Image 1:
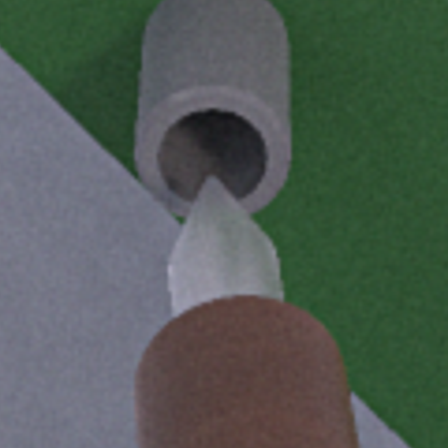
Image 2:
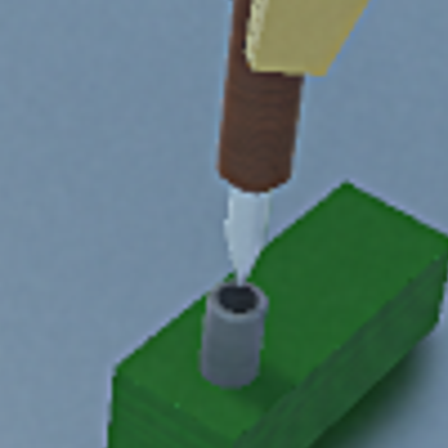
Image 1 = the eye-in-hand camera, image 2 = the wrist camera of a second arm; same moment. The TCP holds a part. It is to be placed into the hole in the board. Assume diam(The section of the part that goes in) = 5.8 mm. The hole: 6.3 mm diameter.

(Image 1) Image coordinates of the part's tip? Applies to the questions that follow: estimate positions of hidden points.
[211, 183]
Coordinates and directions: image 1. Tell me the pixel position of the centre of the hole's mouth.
[212, 158]
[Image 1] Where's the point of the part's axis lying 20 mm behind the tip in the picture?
[239, 386]
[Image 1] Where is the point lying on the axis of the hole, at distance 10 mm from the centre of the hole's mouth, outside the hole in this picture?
[210, 250]
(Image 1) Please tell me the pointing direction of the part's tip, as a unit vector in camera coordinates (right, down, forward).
[-0.10, -0.33, 0.94]
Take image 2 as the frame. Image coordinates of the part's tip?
[240, 284]
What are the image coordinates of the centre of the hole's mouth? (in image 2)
[237, 298]
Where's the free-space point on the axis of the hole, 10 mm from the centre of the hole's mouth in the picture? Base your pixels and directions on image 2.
[245, 246]
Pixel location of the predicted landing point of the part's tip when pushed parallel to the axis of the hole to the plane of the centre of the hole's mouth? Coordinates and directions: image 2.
[238, 298]
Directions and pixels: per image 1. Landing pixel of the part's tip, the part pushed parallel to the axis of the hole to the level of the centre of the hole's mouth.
[212, 159]
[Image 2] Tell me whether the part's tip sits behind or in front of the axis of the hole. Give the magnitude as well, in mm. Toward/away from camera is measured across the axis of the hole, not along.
0.0 mm
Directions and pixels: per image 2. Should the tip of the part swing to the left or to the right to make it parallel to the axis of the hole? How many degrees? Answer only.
left, 1°
